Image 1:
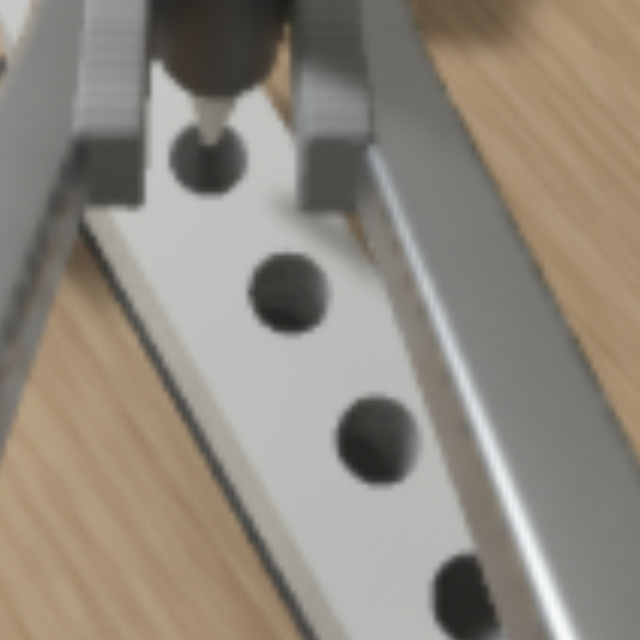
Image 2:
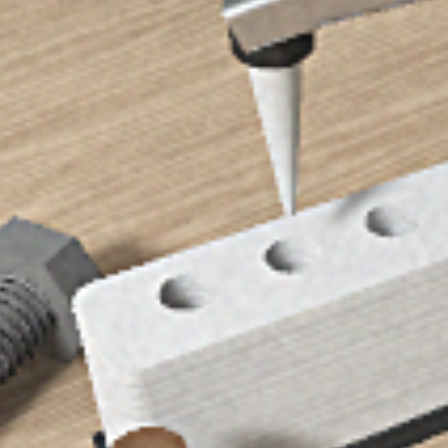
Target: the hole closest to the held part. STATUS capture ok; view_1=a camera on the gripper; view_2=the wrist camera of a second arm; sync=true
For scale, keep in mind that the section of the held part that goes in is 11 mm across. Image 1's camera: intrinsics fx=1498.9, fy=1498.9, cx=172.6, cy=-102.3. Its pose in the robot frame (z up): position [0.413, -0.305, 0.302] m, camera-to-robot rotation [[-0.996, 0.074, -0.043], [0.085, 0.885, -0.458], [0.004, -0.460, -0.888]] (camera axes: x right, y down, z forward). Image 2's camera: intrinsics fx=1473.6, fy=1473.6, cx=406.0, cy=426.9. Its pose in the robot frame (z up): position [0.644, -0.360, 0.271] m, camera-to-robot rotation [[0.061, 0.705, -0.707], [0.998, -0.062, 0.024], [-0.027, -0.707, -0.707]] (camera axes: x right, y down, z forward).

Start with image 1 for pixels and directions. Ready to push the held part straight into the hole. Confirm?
Yes. It's lined up and straight, so push it straight in.
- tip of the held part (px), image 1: [210, 137]
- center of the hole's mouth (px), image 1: [208, 158]
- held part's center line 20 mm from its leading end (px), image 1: [213, 90]
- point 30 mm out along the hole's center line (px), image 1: [213, 90]
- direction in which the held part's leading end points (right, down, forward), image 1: [0.00, 0.46, 0.89]
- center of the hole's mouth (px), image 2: [293, 255]
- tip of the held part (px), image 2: [290, 213]
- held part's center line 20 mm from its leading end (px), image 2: [282, 129]
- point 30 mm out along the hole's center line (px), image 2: [280, 132]
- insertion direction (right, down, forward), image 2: [0.03, 0.71, 0.71]
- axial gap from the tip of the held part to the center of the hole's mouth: 10.8 mm
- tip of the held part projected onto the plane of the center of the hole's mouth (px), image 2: [294, 255]
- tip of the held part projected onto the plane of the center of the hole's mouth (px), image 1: [208, 160]
